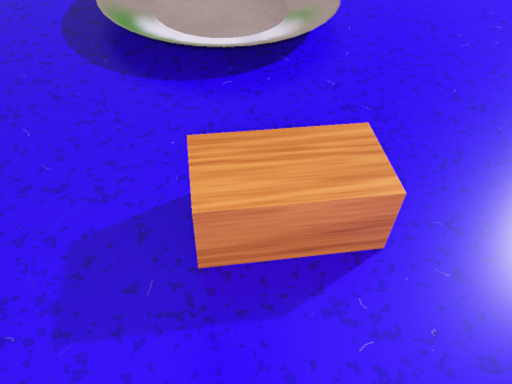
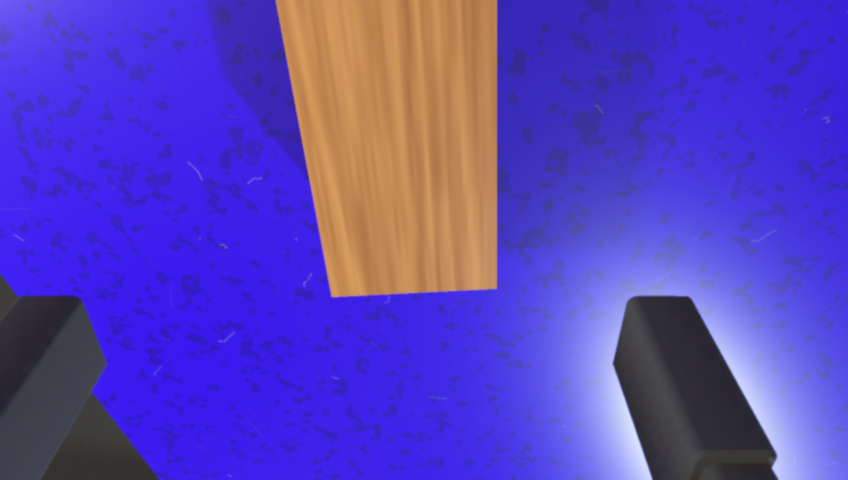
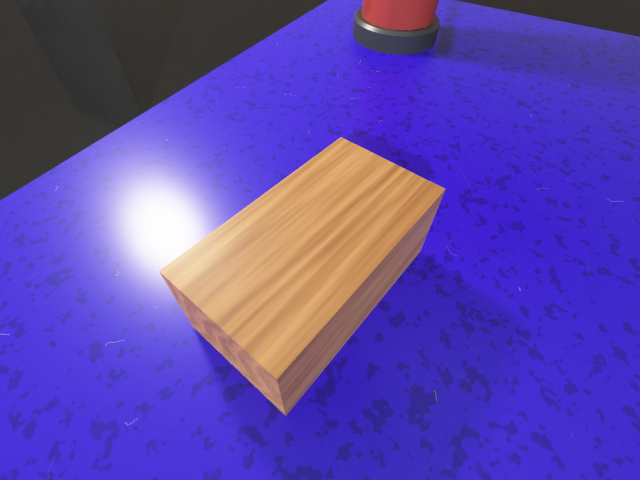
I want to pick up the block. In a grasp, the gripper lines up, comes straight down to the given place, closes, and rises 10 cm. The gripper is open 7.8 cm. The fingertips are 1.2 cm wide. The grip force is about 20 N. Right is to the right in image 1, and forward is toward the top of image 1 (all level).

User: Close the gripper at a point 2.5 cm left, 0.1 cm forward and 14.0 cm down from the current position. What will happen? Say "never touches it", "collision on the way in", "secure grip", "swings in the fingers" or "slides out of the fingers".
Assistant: secure grip
